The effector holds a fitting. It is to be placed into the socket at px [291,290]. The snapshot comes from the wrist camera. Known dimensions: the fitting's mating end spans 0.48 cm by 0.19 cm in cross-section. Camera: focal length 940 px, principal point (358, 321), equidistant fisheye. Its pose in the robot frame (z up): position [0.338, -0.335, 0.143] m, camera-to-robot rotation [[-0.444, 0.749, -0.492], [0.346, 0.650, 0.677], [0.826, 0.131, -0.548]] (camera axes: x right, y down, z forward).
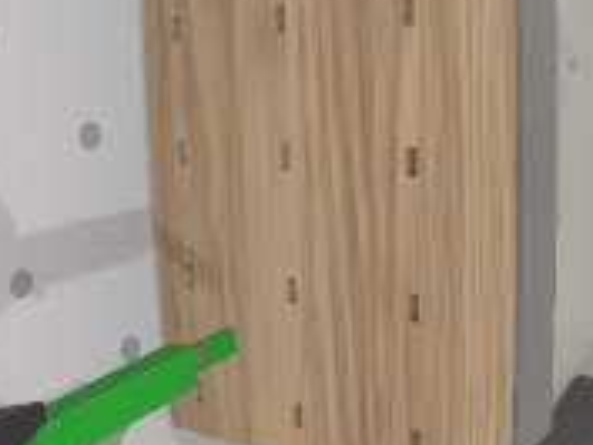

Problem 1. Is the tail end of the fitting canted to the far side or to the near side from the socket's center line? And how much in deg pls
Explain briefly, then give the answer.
If it were straight, the fitting would be seen about 45° from end-on
It's seen about 43° from end-on
Its tail end leans 45 - 43 = 2° to the near side, so its tip points to the far side
Answer: Near side, 2 degrees
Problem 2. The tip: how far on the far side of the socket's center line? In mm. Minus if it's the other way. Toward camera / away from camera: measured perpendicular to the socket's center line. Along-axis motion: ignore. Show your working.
Tip at (232, 339), socket at (291, 290)
Gap along the axis ≈ 10.8 mm
Pushed straight in, it lands at (269, 324)
Its miss has a component of 31.9 px to the far side
Scale that way ≈ 3.95 px/mm
Offset = 31.9 / 3.95 = 8.1 mm
Answer: 8.1
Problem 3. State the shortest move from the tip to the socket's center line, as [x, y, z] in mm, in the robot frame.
[-4.3, -6.1, 5.6]
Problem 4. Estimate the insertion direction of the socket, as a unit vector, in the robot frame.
[-0.82, 0.57, 0.00]
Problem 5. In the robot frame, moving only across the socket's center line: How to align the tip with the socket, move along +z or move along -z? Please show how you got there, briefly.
Move toward the bottom of the picture ≈ -4.7 mm, along [0.53, 0.76, 0.38]
Move to the far side ≈ -8.1 mm, along [0.22, 0.31, -0.92]
z: -4.7 × 0.38 + -8.1 × -0.92 = 5.7 mm
Answer: +z
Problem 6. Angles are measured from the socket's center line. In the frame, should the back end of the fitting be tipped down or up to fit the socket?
up
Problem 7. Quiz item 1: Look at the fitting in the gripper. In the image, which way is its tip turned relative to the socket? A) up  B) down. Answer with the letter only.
A
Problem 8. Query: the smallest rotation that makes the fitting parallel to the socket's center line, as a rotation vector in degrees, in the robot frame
[2, 4, -3]
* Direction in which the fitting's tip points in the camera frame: [0.50, -0.30, 0.81]
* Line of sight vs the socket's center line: 41 degrees
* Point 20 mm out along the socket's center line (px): (218, 315)
